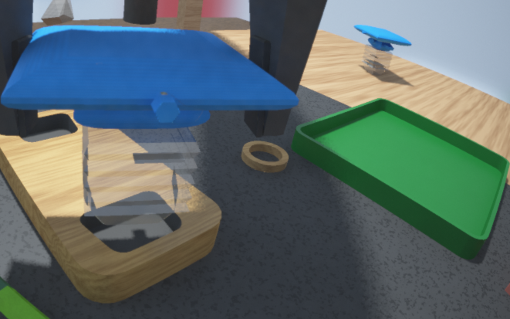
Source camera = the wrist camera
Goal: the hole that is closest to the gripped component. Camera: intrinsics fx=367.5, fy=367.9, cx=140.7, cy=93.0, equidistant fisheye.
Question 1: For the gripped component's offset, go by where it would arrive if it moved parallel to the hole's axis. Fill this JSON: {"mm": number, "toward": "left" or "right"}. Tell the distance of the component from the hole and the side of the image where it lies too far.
{"mm": 1.7, "toward": "left"}
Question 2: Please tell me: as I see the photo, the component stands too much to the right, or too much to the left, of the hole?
Too much to the left
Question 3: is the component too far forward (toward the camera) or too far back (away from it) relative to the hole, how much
too far forward, 4.9 mm
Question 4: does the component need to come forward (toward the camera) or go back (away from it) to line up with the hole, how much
back, 4.9 mm
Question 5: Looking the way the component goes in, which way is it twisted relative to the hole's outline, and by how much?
Clockwise, 26.7°
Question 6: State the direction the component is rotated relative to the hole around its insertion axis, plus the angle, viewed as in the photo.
clockwise, 26.7°
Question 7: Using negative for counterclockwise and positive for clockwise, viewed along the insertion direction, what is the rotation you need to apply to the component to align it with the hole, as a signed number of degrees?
-26.7°
